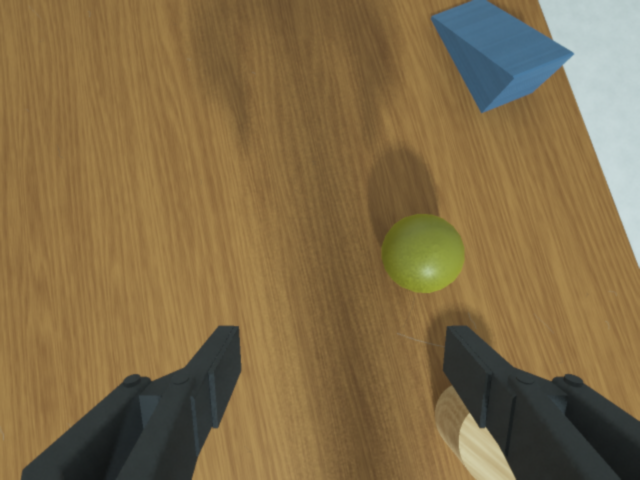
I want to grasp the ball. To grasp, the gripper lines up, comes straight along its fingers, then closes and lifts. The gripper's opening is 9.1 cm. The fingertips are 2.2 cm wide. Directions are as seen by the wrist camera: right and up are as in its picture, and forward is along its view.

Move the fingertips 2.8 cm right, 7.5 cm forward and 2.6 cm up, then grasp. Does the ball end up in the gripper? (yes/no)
no

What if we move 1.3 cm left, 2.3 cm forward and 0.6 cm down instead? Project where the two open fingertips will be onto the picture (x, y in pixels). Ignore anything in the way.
[227, 344] and [401, 344]

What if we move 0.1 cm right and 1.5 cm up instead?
[242, 314] and [446, 314]
